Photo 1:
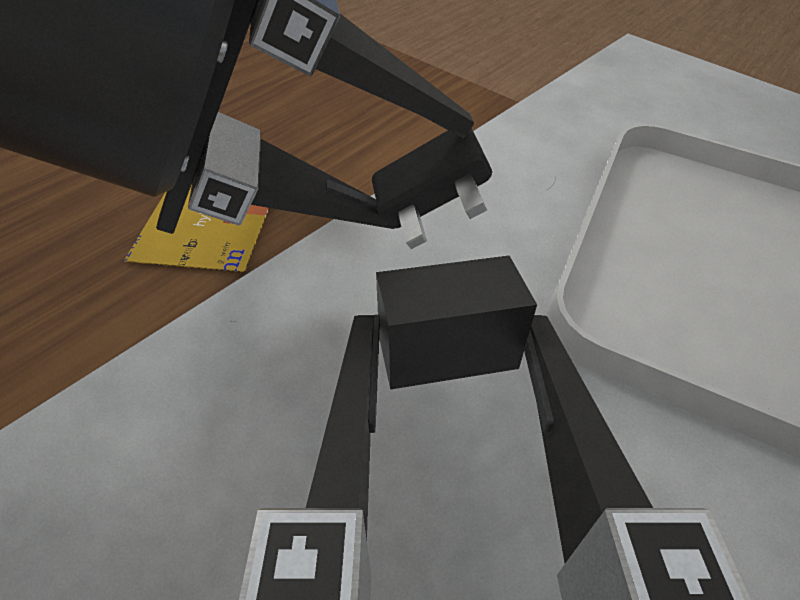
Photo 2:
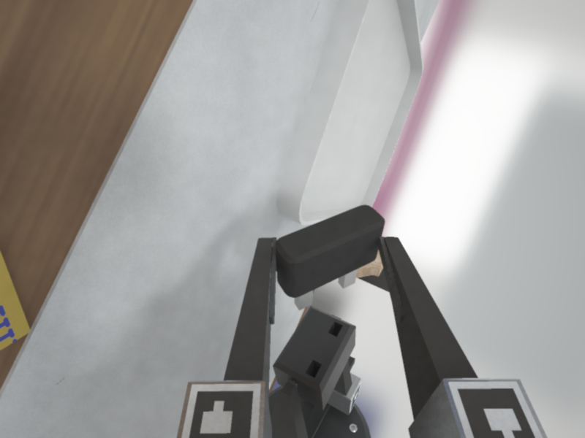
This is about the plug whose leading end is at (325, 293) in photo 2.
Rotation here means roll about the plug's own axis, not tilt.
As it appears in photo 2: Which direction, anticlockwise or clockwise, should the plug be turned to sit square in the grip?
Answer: Clockwise
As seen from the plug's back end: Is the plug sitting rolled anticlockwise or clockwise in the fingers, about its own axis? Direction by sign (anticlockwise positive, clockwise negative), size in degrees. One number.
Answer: 29
